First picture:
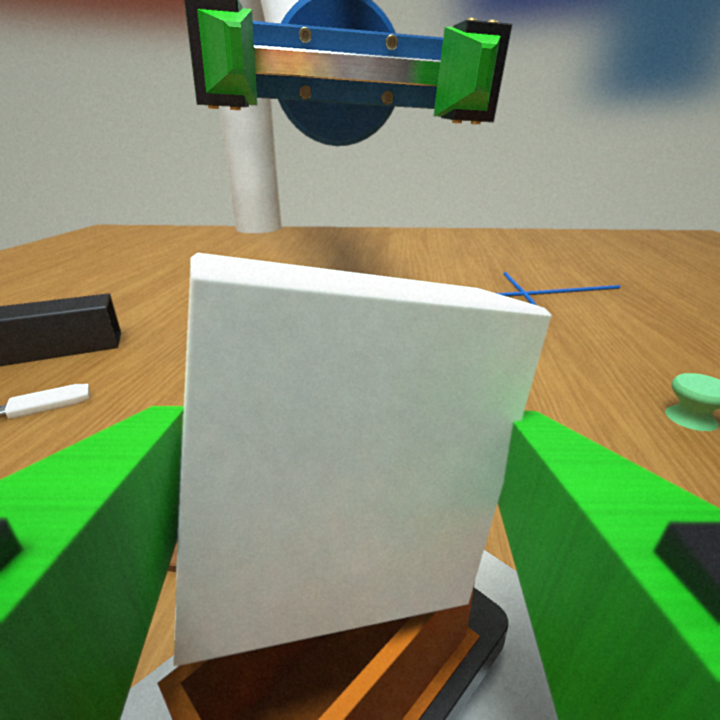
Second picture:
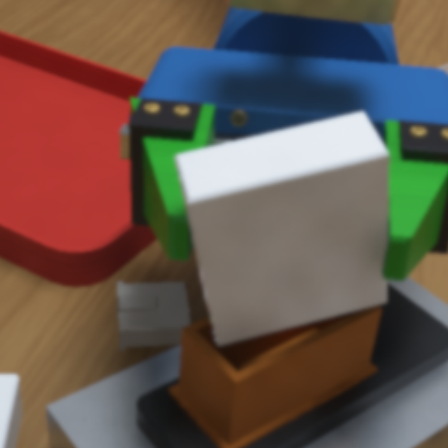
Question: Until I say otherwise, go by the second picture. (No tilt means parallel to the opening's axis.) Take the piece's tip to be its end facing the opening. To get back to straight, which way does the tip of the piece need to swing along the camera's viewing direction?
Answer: Toward the camera
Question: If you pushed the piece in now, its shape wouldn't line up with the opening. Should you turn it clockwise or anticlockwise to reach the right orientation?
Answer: Turn it anticlockwise.
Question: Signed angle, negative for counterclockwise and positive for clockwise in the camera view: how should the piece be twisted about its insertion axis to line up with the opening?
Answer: -25°
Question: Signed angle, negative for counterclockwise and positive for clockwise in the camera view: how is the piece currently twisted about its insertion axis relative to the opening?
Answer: 25°
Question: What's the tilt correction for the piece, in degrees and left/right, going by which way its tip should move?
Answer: 10° left
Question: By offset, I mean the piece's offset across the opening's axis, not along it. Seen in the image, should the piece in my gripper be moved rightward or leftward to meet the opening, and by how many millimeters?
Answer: Leftward, 2 mm
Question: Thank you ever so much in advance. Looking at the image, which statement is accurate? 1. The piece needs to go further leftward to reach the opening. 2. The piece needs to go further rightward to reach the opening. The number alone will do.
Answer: 1
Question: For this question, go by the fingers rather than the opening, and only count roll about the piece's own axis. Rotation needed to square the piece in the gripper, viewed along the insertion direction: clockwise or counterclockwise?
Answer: Clockwise
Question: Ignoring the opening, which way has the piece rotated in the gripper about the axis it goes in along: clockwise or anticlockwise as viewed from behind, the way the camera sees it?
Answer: anticlockwise
